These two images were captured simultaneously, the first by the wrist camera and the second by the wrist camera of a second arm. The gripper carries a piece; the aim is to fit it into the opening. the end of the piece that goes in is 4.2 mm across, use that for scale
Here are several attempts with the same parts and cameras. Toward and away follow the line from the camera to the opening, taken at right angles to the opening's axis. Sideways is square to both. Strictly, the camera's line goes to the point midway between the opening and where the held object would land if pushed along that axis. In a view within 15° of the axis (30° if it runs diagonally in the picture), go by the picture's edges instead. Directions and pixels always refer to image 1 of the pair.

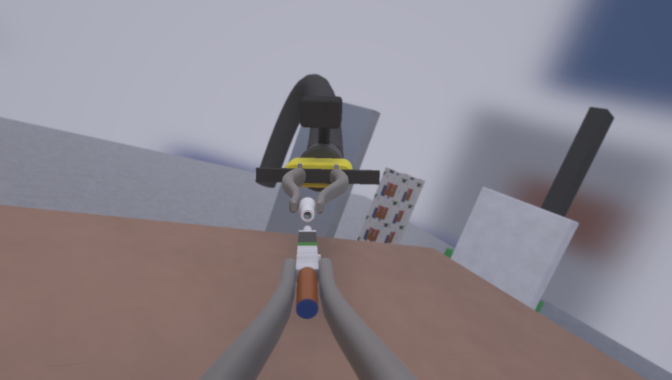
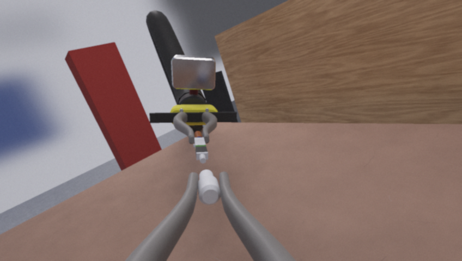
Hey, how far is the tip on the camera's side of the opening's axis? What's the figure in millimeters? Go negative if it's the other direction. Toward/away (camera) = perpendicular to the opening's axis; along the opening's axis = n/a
0.0

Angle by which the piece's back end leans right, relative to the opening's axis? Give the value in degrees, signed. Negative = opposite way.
0

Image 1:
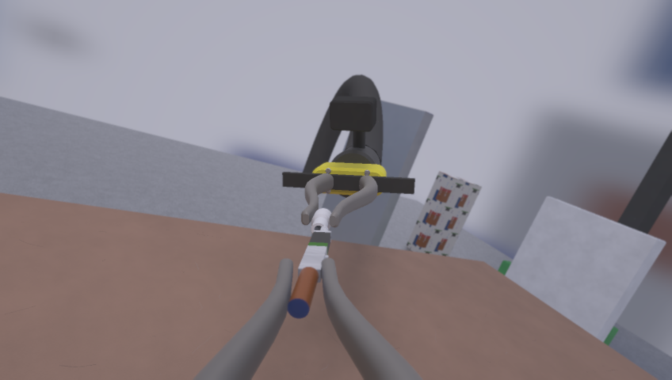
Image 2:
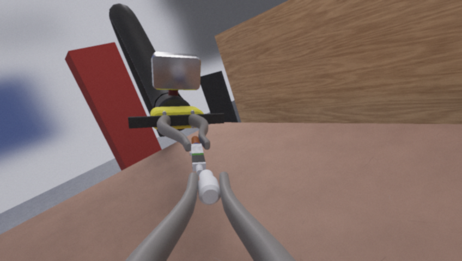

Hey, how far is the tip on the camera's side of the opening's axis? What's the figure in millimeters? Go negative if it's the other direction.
1.9

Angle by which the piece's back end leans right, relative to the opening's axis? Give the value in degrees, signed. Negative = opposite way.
0

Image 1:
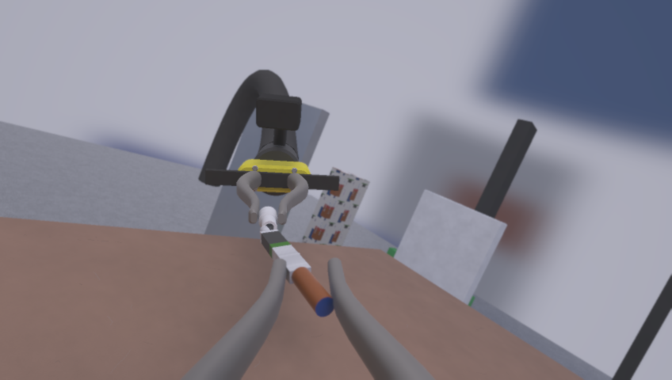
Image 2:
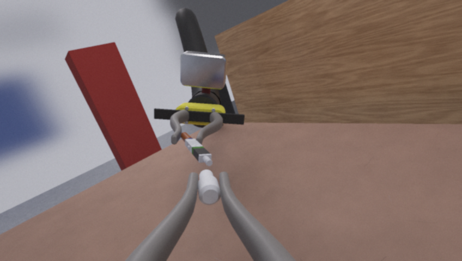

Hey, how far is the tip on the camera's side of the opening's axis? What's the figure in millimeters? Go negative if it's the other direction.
3.5

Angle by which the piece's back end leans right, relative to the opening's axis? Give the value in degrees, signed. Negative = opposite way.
13

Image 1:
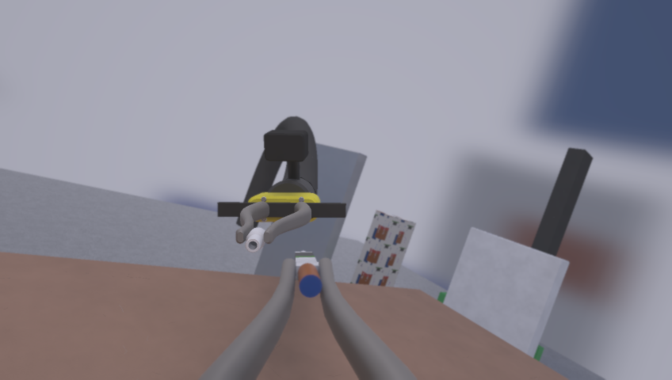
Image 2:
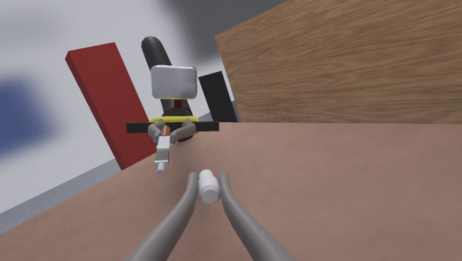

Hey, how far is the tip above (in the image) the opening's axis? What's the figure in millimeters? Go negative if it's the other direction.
-2.2

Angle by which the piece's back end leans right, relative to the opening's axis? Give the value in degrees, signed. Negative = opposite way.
1

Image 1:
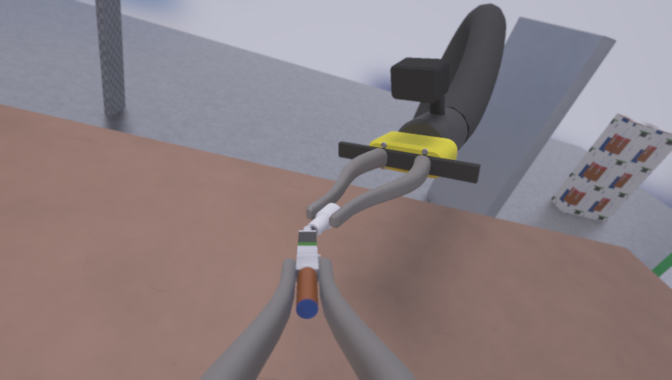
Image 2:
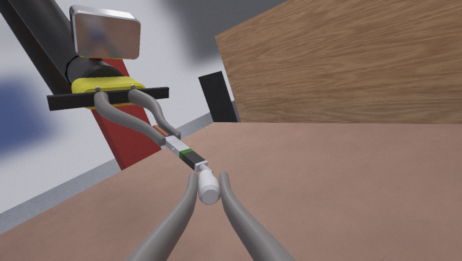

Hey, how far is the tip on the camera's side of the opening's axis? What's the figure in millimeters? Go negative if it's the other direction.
-1.6
